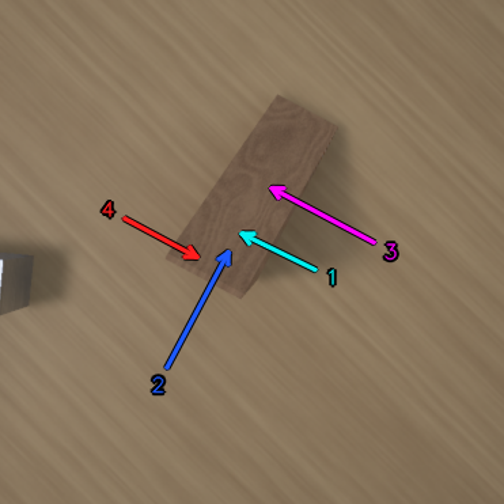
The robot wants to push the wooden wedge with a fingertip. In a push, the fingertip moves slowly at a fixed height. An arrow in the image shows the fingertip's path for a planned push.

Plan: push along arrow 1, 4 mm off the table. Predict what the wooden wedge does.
It slides, and turns clockwise by about 30° (seen from above).
